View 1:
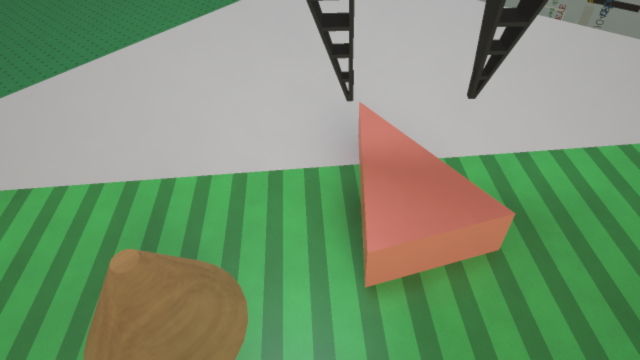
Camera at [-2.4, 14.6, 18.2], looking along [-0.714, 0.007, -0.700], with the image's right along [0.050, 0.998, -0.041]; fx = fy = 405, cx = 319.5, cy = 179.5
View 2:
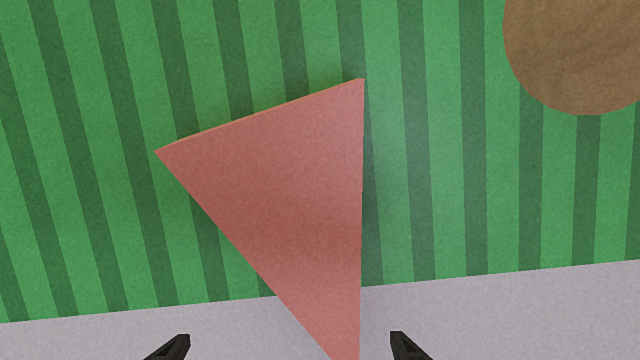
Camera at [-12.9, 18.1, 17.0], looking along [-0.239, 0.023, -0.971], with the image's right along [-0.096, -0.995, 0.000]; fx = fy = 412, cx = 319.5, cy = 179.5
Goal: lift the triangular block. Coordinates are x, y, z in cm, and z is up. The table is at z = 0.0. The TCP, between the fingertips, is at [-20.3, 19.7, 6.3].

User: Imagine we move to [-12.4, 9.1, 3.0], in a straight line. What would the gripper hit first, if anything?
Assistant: The wooden cone

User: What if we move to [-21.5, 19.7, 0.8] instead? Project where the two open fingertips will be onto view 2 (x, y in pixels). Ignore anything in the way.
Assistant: [233, 285] and [370, 283]

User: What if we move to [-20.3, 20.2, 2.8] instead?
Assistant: [205, 284] and [361, 282]
